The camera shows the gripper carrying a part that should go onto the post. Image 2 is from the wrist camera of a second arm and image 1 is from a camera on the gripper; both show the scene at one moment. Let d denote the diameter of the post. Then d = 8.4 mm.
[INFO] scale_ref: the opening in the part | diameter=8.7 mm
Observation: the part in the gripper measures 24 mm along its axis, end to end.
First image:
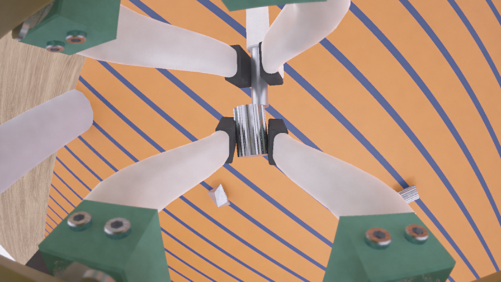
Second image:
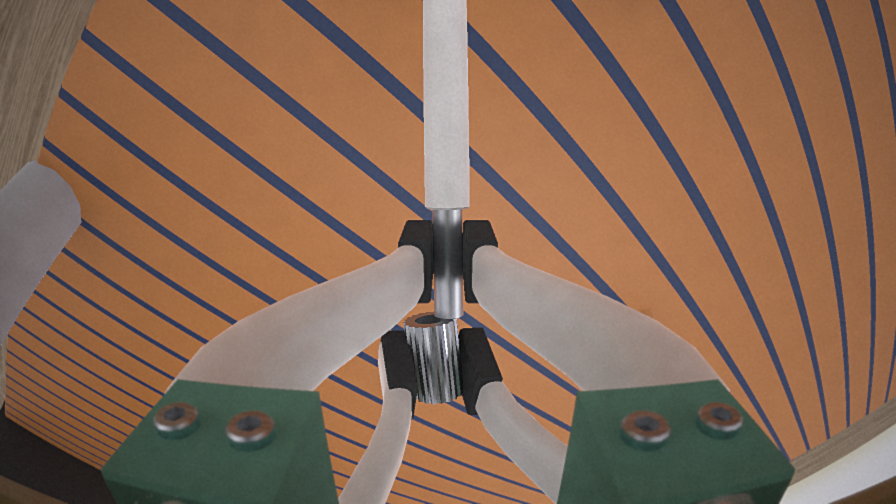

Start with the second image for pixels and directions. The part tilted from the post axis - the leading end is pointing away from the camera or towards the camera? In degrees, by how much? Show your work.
Leading end at x=429, y=319
20 mm back along its center line: x=437, y=381
If it were straight, that would be at x=431, y=382
The difference has a component of 0.1 px towards the camera
At about 1.42 px/mm, that's 0.1 / 1.42 = 0.1 mm
Its tail end leans asin(0.1 / 20) = 0° that way
Final answer: 0°
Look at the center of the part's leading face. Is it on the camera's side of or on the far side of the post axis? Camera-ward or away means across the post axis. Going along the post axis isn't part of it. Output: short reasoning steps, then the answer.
The second image: leading end at x=429, y=319, post at x=448, y=314
The first image: leading end at x=248, y=108, post at x=260, y=106
Let g be the gap along the axis, d the offset away from the second image's camera, and s the offset to the right in the second image
s ≈ -5.5 mm
In the second image it looks 1.3 mm out along the axis: 0.96 g - 0.3 d - 0.01 s = 1.3
In the first image it looks 0.6 mm out along the axis: 0.97 g + 0.23 d - 0.04 s = 0.6
Solving: g = 0.8 mm, d = -1.6 mm
Final answer: Camera's side
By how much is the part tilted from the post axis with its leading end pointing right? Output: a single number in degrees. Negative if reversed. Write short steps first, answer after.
Leading end at x=429, y=319
20 mm back along its center line: x=437, y=381
If it were straight, that would be at x=431, y=382
The difference has a component of 5.7 px right
At about 3.34 px/mm, that's 5.7 / 3.34 = 1.7 mm
Its tail end leans asin(1.7 / 20) = 5° that way, so its leading end points left
Final answer: -5
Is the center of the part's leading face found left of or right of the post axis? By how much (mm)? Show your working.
Leading end at x=429, y=319, post at x=448, y=314
Gap along the axis ≈ 0.8 mm
Pushed straight on, it lands at x=429, y=316
Its miss has a component of 19.0 px left
Scale that way ≈ 3.47 px/mm
Offset = 19.0 / 3.47 = 5.5 mm
Final answer: Left, 5.5 mm
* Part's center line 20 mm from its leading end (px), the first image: x=252, y=148
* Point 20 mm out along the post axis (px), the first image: x=261, y=147
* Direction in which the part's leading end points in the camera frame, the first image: [-0.10, -0.99, 0.13]
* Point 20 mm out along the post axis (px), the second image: x=449, y=377
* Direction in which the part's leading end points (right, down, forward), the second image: [-0.10, -0.98, -0.17]
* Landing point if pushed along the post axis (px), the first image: x=248, y=106
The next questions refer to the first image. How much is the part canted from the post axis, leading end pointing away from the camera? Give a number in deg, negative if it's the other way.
+1
